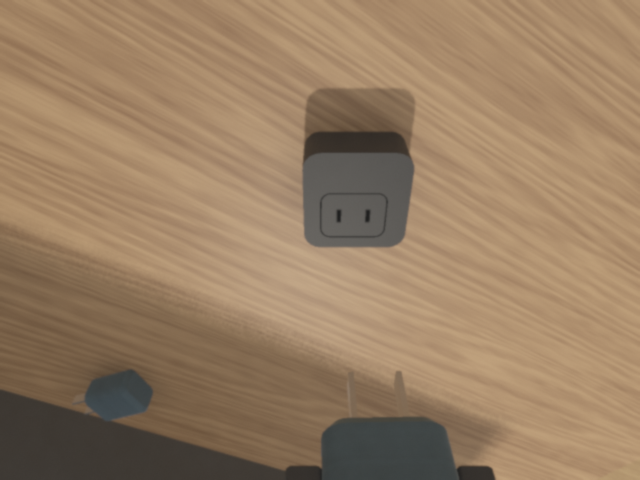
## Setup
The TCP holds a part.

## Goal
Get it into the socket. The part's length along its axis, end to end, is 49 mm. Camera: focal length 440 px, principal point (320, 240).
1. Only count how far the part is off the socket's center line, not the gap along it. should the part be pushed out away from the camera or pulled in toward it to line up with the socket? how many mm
pushed out away from the camera, 6.8 mm

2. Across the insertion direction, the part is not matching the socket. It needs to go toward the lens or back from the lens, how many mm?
Back from the lens, 6.8 mm.

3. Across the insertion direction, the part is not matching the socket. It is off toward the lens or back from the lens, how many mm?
Toward the lens, 6.8 mm.

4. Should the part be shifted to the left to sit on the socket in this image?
Yes

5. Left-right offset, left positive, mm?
-0.8 mm
